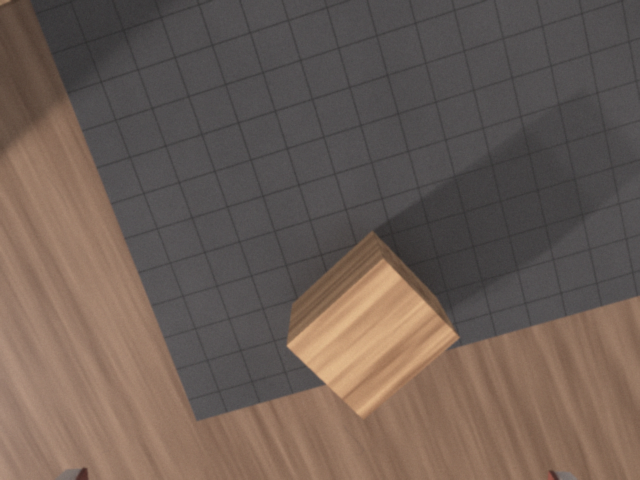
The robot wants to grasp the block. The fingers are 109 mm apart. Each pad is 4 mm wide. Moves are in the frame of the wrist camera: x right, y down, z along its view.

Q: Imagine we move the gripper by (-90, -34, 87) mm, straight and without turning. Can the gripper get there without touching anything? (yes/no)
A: yes
